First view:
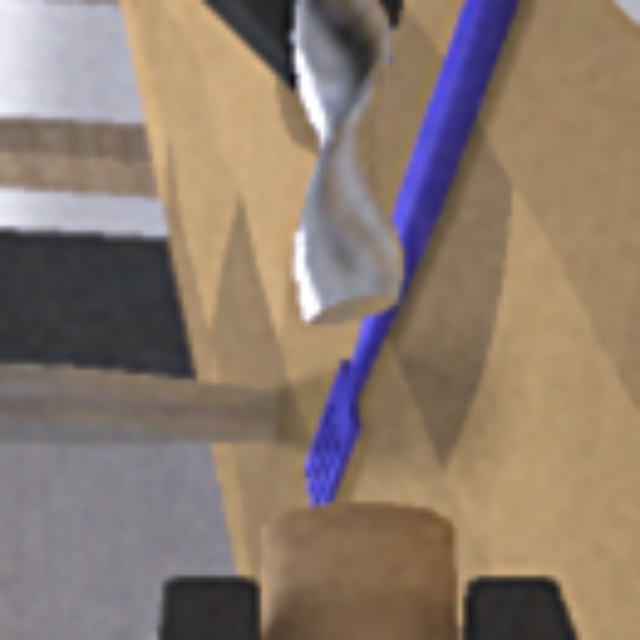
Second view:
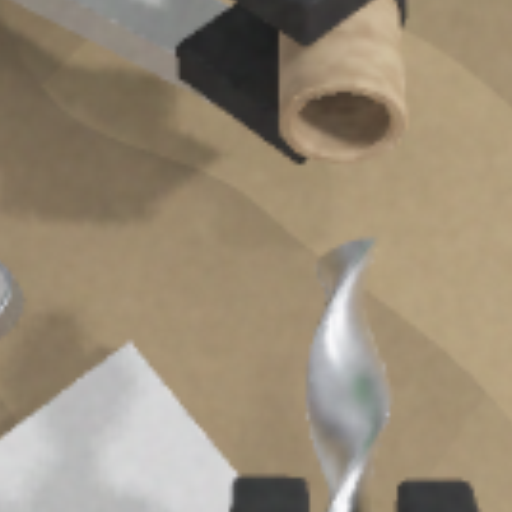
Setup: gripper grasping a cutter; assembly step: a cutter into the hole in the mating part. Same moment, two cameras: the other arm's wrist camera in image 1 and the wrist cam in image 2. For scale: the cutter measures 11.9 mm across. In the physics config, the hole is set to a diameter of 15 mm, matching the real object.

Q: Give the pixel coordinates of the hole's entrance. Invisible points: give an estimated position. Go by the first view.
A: (357, 528)

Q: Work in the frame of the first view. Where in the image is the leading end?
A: (352, 310)

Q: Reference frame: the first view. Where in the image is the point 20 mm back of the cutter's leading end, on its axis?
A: (347, 152)

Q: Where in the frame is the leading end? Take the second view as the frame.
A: (346, 255)

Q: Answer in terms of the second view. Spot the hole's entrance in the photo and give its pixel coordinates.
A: (342, 126)

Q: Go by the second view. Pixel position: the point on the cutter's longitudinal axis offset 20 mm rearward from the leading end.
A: (348, 376)

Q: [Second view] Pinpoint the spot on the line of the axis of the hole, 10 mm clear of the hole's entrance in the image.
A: (344, 176)

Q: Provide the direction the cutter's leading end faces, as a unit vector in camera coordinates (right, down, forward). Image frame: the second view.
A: [0.03, -0.93, 0.36]

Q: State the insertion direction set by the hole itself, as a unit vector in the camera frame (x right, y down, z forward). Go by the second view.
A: [0.03, -0.93, 0.36]

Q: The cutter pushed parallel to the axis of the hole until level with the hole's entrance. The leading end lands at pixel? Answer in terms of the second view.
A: (342, 126)

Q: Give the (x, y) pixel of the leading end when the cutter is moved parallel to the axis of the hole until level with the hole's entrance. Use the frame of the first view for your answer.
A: (357, 528)
